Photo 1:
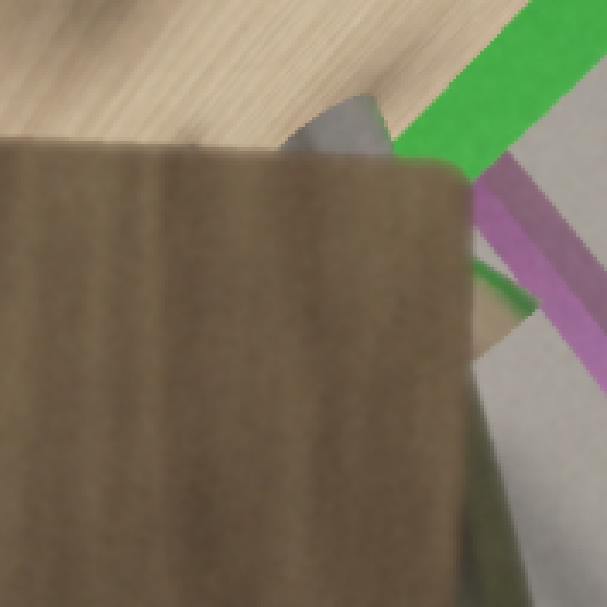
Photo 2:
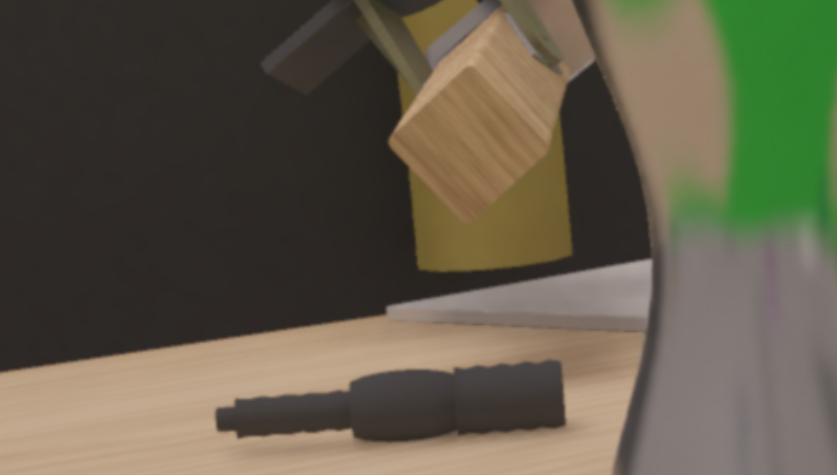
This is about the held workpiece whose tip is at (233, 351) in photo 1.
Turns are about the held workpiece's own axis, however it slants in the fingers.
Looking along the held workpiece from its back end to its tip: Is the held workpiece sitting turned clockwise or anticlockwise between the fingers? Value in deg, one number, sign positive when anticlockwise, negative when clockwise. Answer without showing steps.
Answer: -2.3
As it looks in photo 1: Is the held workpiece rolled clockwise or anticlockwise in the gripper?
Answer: clockwise
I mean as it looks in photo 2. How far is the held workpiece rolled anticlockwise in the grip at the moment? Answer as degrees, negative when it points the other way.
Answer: 2.3
